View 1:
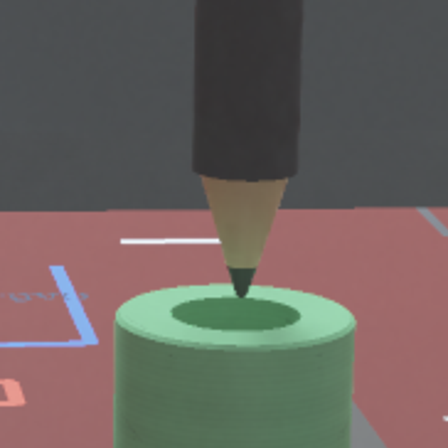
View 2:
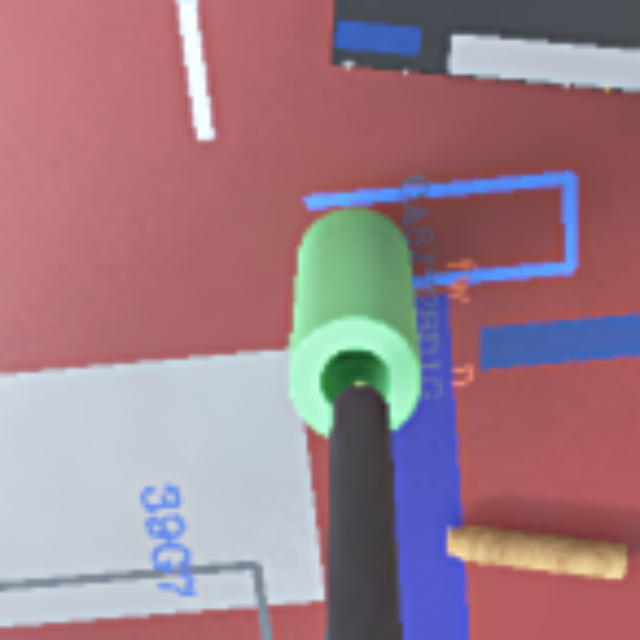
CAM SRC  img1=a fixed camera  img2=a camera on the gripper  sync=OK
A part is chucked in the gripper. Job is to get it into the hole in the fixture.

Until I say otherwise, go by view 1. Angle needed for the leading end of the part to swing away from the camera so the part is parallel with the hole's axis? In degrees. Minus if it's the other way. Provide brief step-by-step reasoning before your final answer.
If it were straight, the part would be seen about 75° from end-on
It's seen about 75° from end-on
Its back end leans 75 - 75 = 0°
=> 0
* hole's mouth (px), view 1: (235, 313)
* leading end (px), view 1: (241, 296)
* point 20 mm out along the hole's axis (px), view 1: (241, 104)
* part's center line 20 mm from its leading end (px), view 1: (247, 85)
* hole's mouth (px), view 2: (355, 382)
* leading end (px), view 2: (360, 384)
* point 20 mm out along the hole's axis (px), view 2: (355, 430)
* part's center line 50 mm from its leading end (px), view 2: (362, 520)
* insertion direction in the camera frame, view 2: [0.00, -0.54, 0.84]
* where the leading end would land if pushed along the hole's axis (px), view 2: (359, 379)
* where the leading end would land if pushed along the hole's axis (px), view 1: (240, 316)
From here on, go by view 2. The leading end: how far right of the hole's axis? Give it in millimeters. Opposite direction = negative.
+0.8
